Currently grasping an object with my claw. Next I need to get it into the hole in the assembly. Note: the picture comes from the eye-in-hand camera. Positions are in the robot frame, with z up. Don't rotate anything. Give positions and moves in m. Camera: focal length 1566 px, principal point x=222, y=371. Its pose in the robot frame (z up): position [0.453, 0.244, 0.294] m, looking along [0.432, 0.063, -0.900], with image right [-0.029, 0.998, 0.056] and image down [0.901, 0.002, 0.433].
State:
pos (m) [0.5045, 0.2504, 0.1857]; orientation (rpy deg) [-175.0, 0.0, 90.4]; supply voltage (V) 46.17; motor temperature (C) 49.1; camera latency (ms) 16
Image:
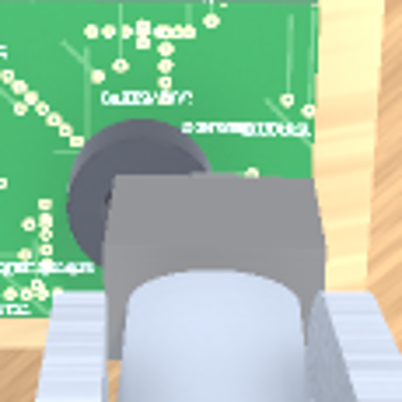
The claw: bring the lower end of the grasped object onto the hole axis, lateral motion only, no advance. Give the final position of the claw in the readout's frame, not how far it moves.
[0.5093, 0.2435, 0.1857]

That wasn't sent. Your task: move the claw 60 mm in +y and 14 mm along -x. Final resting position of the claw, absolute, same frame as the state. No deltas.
[0.4905, 0.3104, 0.1857]
